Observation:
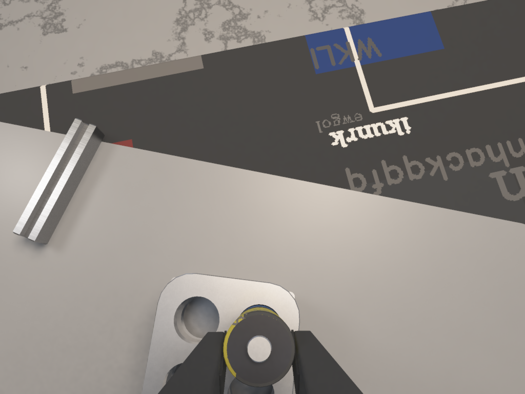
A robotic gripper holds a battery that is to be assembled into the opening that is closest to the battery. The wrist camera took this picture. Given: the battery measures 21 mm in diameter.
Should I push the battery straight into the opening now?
Yes. It's lined up and straight, so push it straight in.
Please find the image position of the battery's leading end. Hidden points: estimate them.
[258, 328]
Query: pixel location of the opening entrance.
[259, 328]
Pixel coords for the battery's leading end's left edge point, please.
[236, 328]
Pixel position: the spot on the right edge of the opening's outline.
[282, 327]
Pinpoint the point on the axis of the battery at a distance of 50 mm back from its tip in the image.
[259, 340]
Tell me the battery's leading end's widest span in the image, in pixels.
48 px
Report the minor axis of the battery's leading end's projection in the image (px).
45 px
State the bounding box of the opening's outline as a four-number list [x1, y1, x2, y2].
[236, 304, 282, 352]
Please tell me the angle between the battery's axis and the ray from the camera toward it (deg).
4°
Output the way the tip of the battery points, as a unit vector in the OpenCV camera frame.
[-0.01, 0.24, 0.97]
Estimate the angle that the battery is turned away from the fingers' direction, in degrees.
31°
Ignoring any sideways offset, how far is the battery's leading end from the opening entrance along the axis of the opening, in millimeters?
Unclear from nearly end-on: roughly 1 to 22 mm. A look from the side would settle it.
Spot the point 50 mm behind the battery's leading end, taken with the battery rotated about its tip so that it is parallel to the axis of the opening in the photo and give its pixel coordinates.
[259, 341]
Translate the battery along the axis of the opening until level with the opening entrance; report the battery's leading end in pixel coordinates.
[258, 328]
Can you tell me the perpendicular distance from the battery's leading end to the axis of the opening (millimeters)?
0.1 mm
